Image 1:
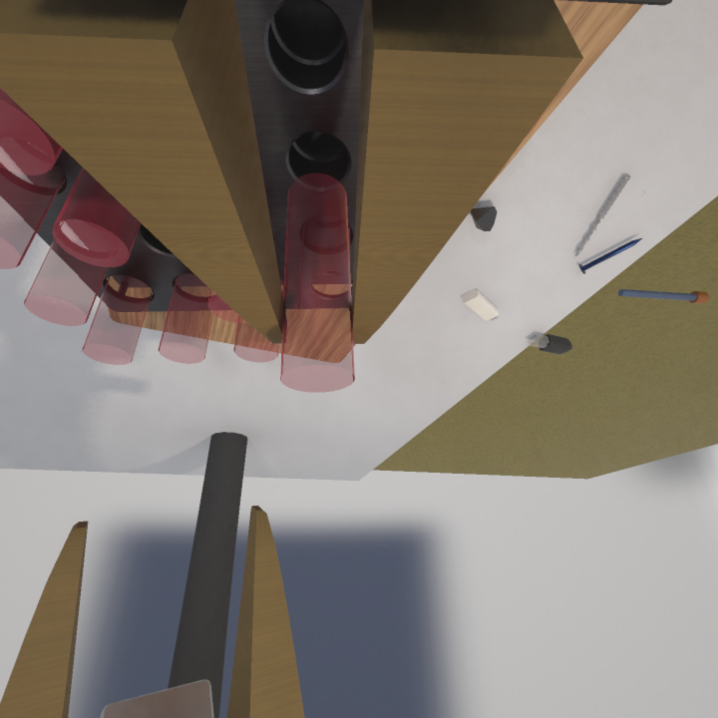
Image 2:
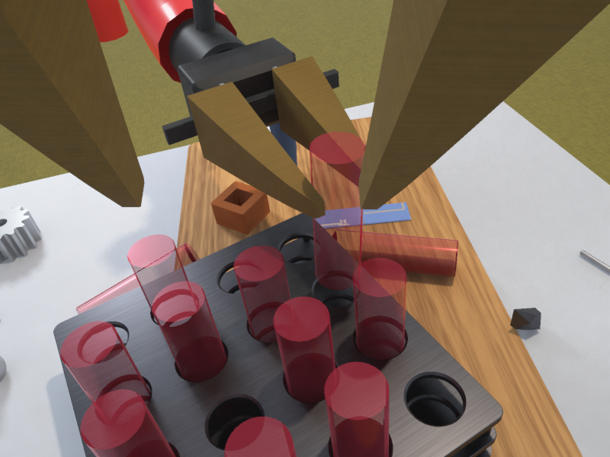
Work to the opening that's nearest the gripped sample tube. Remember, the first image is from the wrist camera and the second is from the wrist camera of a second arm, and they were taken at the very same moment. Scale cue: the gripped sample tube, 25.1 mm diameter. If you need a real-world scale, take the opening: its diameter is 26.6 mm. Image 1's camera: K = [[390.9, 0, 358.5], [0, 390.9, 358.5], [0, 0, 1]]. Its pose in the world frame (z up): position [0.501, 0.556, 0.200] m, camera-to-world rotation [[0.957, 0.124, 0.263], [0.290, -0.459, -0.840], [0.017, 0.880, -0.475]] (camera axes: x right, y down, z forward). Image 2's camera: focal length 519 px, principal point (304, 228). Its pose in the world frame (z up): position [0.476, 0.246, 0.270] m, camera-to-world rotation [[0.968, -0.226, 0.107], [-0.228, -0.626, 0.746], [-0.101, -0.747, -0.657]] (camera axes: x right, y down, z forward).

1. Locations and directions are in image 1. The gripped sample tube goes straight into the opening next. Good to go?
No. Tilt the gripped sample tube's rear end 2° left and 3° closer to the camera, pivoting on its leading end. Shift the gripped sample tube 4.3 mm closer to the camera. Then push it straight in.
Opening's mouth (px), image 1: (318, 163)
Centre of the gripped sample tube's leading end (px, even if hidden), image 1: (317, 196)
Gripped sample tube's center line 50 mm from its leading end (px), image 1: (317, 293)
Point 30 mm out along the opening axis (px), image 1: (316, 210)
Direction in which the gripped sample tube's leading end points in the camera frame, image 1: [-0.05, -0.91, 0.42]
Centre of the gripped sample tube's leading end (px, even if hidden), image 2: (337, 273)
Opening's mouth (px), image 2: (336, 288)
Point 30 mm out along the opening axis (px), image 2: (332, 251)
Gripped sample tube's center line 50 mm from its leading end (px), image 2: (337, 206)
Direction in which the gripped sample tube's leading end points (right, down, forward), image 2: [0.05, 0.72, 0.69]
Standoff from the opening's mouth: 16.2 mm
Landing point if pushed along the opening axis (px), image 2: (339, 292)
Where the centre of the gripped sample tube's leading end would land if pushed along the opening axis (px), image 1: (318, 171)
